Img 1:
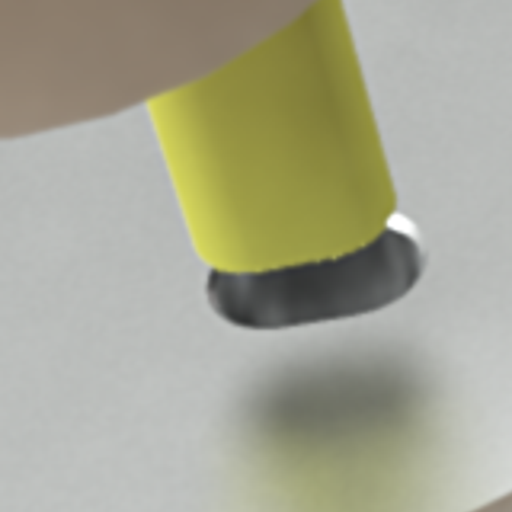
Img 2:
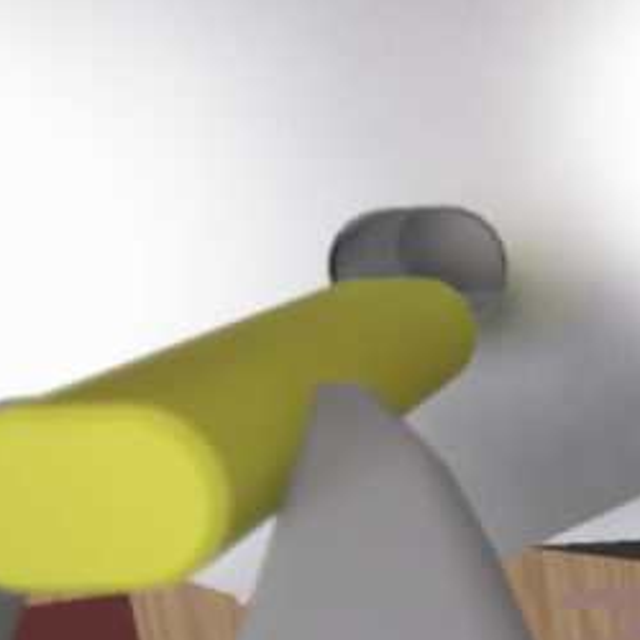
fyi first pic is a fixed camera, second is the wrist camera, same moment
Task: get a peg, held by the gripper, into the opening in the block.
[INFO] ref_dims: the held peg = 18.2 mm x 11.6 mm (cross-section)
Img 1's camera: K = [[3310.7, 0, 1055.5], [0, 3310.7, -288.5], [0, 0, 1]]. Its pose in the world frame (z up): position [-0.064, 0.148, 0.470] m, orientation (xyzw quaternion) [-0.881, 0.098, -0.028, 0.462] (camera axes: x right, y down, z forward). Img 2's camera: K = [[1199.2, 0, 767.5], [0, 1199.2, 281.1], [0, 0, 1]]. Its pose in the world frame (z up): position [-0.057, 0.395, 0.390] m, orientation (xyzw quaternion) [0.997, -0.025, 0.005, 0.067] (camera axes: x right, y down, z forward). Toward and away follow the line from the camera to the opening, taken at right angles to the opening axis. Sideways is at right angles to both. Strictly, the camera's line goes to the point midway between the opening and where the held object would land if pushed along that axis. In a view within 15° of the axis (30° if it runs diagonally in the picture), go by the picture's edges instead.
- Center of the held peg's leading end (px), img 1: (298, 225)
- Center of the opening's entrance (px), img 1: (317, 269)
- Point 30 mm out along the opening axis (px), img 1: (260, 22)
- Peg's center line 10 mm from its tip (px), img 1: (273, 143)
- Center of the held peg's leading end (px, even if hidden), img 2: (393, 332)
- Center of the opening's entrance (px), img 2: (417, 267)
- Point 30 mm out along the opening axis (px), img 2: (324, 308)
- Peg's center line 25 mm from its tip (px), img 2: (292, 386)
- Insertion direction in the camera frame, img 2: [-0.01, -0.13, 0.99]
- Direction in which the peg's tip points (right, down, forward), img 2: [0.03, -0.14, 0.99]
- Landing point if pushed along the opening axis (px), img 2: (421, 315)
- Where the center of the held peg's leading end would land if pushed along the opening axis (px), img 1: (318, 311)
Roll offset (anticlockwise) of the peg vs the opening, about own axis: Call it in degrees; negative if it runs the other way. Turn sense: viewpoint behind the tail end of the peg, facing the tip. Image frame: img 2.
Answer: -0.9
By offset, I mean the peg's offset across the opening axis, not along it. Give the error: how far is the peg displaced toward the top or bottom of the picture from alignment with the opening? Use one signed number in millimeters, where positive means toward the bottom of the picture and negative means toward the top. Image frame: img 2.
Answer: +5 mm
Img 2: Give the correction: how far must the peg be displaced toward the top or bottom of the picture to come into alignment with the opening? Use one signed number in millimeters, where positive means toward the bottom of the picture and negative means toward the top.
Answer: -5 mm
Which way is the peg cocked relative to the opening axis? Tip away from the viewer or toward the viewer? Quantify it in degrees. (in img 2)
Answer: Toward, 2.6 deg
